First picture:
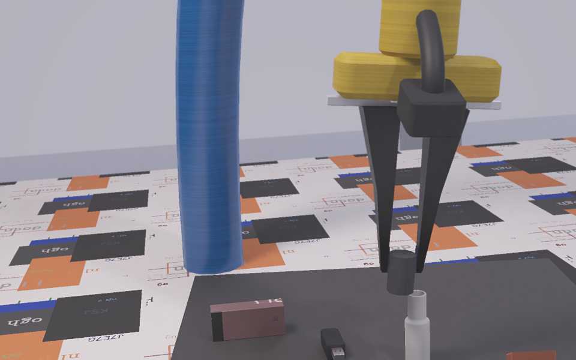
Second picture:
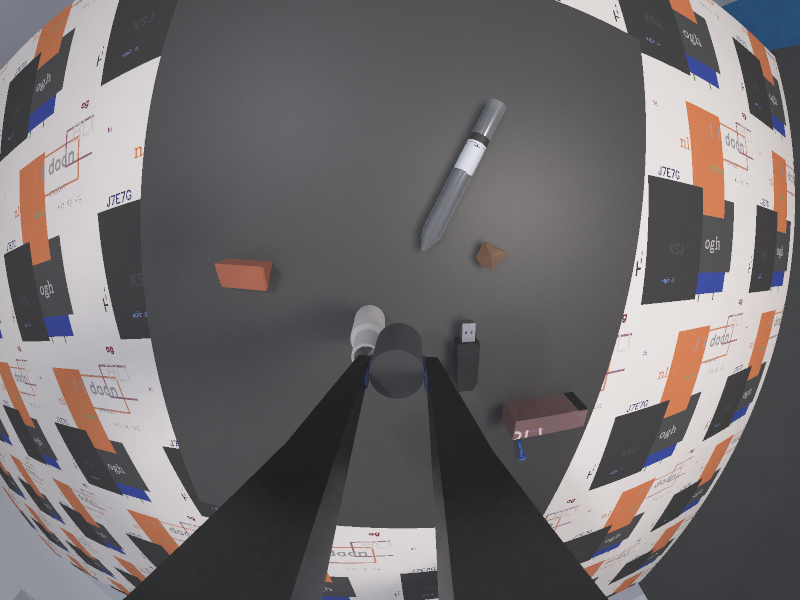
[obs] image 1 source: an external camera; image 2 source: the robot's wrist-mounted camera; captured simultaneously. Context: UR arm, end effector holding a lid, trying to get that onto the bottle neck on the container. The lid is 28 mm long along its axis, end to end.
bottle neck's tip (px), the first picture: (416, 293)
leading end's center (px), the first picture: (399, 290)
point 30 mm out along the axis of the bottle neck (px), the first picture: (416, 253)
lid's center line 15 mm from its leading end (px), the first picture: (401, 270)
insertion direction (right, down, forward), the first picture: [0.05, 0.97, 0.23]
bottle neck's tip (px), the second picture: (366, 357)
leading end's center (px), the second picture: (399, 344)
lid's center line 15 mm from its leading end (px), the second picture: (397, 359)
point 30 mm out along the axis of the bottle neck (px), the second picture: (362, 392)
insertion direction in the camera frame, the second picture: [-0.06, -0.28, 0.96]
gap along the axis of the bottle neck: 6.7 mm
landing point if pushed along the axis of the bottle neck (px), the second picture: (398, 338)
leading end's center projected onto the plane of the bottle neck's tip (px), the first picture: (400, 299)
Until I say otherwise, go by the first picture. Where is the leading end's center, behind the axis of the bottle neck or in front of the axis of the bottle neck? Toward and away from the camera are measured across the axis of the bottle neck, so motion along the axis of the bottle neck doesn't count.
in front
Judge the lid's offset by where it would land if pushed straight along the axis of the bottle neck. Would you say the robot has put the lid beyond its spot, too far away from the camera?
No
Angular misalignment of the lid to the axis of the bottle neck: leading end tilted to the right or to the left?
left
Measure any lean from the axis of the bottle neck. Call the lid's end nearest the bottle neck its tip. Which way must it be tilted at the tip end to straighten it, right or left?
right
